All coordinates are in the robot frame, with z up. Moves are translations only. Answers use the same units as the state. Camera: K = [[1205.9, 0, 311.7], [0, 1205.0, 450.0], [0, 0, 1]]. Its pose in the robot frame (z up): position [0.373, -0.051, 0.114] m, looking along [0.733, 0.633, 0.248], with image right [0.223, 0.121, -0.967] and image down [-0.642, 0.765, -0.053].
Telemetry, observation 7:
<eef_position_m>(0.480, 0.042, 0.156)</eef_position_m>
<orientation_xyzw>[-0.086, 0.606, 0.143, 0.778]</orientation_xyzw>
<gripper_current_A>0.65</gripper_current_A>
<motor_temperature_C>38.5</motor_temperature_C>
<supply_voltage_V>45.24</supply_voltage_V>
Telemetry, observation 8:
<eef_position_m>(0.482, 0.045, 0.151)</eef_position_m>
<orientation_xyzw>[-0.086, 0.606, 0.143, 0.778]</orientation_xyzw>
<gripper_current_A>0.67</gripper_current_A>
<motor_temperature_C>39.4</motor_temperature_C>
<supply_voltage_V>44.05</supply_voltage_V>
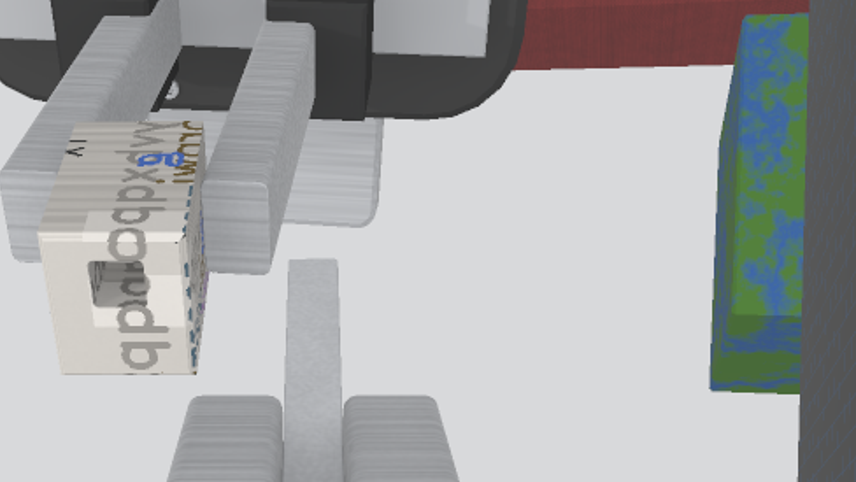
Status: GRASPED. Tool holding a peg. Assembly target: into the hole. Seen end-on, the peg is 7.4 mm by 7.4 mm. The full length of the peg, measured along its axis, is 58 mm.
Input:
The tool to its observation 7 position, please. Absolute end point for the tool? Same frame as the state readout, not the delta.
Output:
(0.480, 0.042, 0.156)
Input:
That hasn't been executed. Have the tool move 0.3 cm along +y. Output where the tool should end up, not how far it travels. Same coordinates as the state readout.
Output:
(0.482, 0.048, 0.151)
